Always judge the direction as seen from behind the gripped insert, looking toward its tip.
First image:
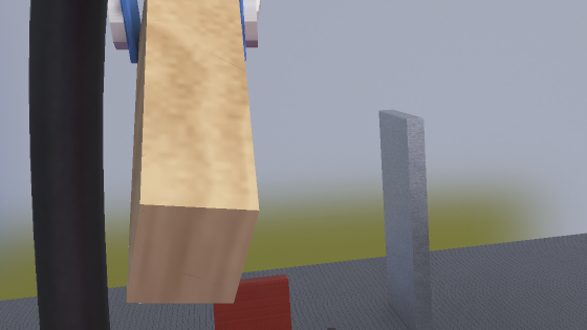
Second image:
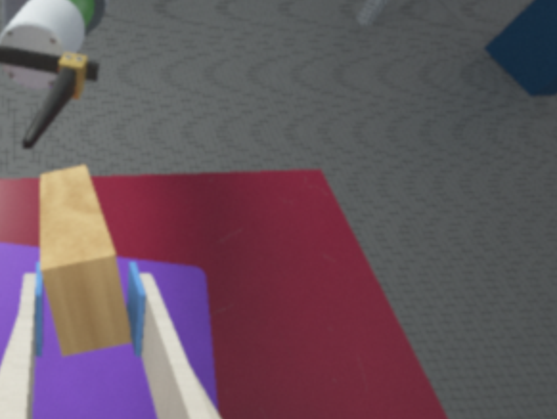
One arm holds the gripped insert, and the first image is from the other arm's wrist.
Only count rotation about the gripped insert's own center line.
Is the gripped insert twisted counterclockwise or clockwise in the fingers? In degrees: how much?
12 deg counterclockwise
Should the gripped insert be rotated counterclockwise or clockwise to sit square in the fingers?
clockwise
